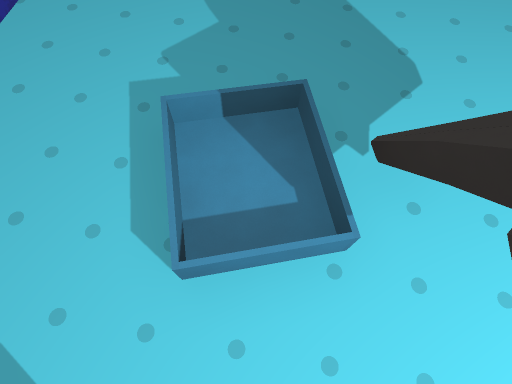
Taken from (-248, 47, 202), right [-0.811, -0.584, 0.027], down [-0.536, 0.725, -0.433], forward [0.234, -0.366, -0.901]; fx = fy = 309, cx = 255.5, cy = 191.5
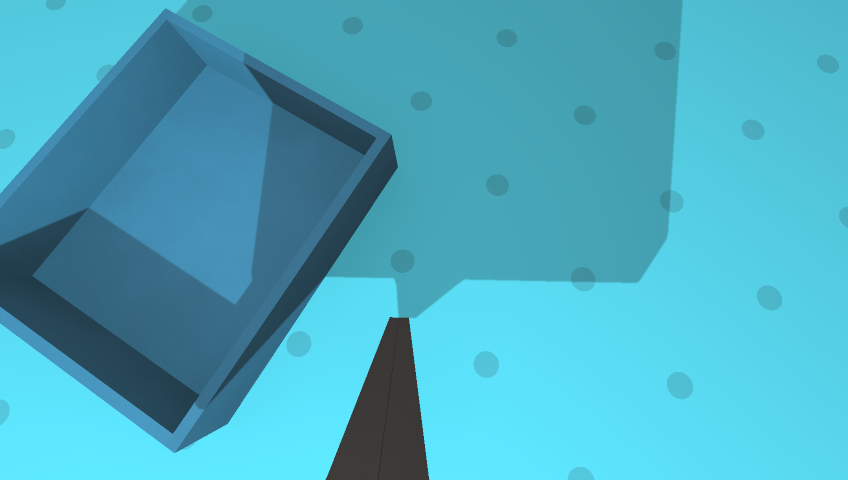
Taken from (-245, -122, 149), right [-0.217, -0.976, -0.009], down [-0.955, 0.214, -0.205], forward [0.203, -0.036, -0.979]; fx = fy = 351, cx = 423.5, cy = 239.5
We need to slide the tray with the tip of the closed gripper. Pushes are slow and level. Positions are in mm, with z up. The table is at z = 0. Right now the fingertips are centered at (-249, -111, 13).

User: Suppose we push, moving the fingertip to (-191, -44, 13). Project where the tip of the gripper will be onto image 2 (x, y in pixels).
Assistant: (207, 223)

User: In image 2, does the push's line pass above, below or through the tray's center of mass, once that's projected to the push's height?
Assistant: Through it

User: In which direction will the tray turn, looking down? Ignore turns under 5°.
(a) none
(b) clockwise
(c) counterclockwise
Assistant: a

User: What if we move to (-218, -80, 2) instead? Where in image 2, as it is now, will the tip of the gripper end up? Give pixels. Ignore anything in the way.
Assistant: (316, 273)

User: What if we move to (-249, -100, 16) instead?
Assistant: (369, 339)

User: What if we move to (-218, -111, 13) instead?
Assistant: (384, 252)
